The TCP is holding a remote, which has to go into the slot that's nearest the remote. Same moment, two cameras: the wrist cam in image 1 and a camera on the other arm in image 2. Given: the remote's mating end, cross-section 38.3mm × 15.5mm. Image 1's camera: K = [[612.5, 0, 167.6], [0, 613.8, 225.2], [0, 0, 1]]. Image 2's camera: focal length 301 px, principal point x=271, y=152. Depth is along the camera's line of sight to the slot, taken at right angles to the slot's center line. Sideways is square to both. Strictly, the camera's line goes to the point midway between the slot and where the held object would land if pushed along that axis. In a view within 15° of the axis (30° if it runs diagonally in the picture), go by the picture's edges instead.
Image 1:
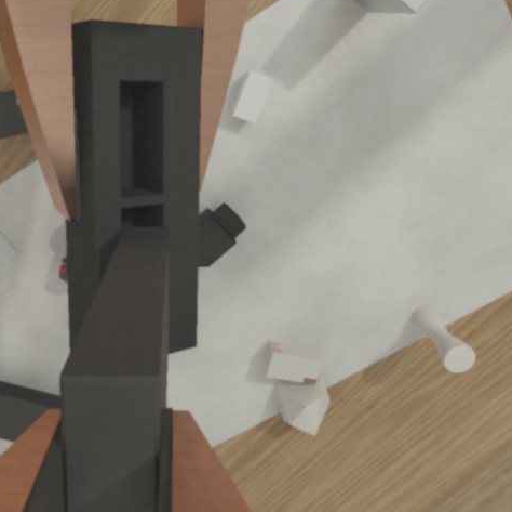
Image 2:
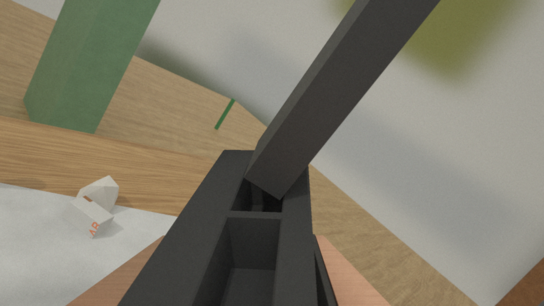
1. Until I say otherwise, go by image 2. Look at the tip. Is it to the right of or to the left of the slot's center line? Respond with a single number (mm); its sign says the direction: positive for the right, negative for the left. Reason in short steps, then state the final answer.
Tip at x=266, y=167, slot at x=262, y=184
Gap along the axis ≈ 5.0 mm
Pushed straight in, it lands at x=266, y=178
Its miss has a component of 4.6 px to the right
Scale that way ≈ 2.41 px/mm
Offset = 4.6 / 2.41 = 1.9 mm
Answer: 1.9
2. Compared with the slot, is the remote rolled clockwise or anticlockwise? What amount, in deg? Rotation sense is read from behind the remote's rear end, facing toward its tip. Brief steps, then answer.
Across its tip, its midline runs from x=252, y=158 to x=280, y=176
Matched to the slot, that would run from x=252, y=158 to x=280, y=176
So it's rolled about 0°
Answer: 0 degrees
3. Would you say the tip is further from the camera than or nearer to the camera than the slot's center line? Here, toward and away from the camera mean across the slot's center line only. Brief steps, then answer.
Image 2: tip at x=266, y=167, slot at x=262, y=184
Image 1: tip at x=147, y=277, slot at x=143, y=260
Let g be the gap along the axis, d the offset away from image 2's camera, and s the offset to the right in image 2
s ≈ 1.9 mm
In image 2 it looks 6.7 mm out along the axis: 0.89 g + 0.45 d = 6.7
In image 1 it looks 5.2 mm across the axis (down is positive): 0.82 d + 0.57 s = 5.2
Solving: g = 5.0 mm, d = 5.0 mm
Answer: Further
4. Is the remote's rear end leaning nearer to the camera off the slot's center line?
Yes
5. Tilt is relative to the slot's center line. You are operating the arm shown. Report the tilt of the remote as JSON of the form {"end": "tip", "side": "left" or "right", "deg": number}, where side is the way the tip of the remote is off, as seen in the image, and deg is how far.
{"end": "tip", "side": "left", "deg": 34}
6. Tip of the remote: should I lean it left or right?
Right.
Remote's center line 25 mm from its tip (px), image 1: x=144, y=297
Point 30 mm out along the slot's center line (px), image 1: x=190, y=280
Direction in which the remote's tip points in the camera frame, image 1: [0.01, -0.18, 0.98]
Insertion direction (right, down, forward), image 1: [-0.55, -0.18, 0.81]
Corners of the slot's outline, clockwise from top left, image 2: x=248, y=164, x=286, y=165, x=281, y=211, x=229, y=209
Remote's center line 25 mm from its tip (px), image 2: x=301, y=120
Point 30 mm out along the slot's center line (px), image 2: x=260, y=111
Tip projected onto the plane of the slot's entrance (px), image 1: x=140, y=274
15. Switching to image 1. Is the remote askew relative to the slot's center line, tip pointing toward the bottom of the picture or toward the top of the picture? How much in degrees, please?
14 degrees up
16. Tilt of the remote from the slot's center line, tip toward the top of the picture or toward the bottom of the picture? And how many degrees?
14 degrees up
